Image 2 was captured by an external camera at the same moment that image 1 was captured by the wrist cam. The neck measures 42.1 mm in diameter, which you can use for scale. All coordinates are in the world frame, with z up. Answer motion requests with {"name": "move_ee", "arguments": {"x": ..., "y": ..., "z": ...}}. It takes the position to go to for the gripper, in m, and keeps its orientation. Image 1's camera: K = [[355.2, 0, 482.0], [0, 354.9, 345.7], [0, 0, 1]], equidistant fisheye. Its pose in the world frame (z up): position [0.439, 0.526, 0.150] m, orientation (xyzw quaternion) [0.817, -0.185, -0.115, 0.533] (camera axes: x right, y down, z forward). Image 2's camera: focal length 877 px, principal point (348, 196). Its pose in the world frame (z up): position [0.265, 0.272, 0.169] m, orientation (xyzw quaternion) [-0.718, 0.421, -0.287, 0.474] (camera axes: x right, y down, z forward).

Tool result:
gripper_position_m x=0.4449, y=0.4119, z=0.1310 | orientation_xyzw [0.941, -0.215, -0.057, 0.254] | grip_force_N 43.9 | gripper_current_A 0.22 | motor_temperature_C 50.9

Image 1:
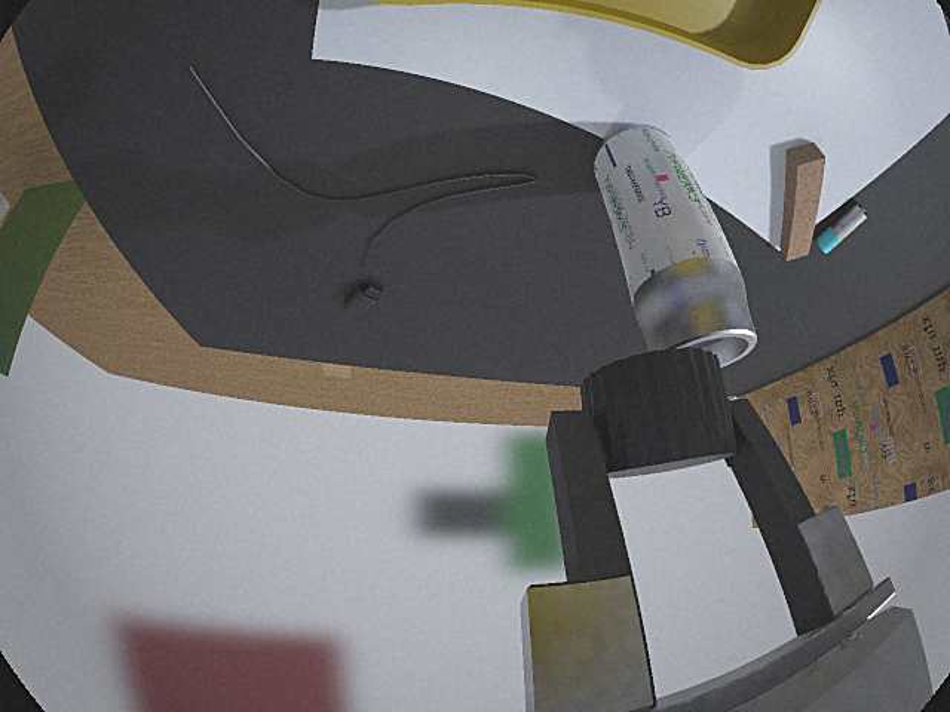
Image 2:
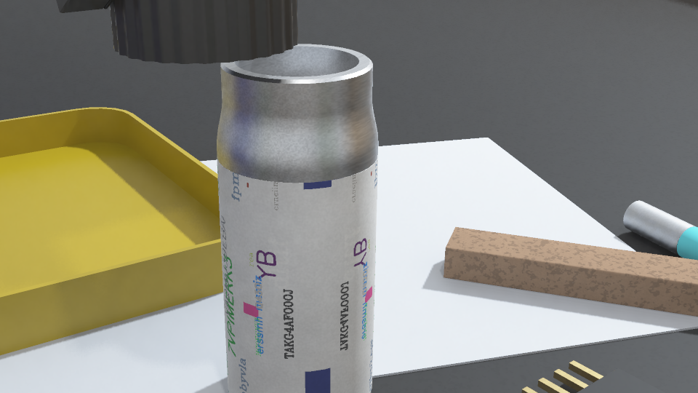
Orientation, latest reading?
[0.941, -0.215, -0.057, 0.254]

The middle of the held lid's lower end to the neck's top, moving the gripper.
{"name": "move_ee", "arguments": {"x": 0.4677, "y": 0.3990, "z": 0.1234}}
